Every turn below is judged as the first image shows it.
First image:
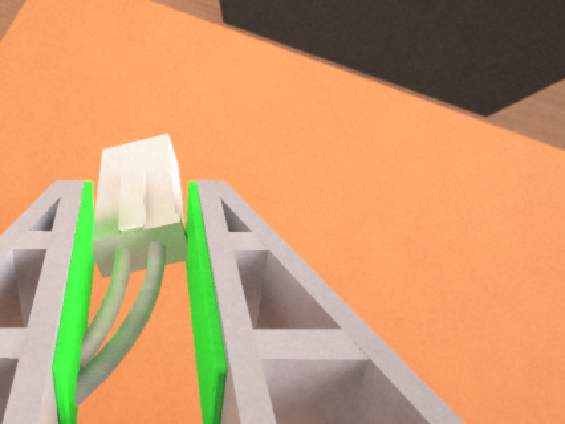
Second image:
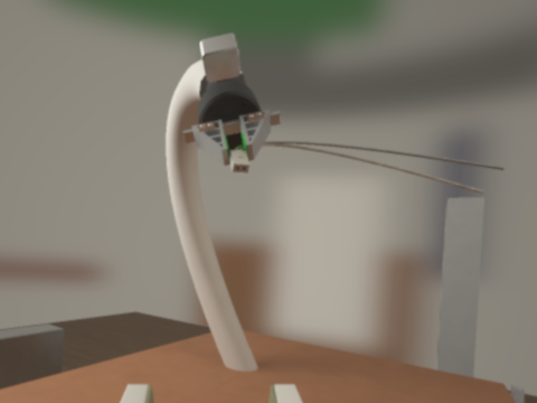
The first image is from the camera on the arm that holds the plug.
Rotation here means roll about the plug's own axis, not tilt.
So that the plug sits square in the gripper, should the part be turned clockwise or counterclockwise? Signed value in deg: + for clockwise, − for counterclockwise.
17
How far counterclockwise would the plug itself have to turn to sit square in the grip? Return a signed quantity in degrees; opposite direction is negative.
-17
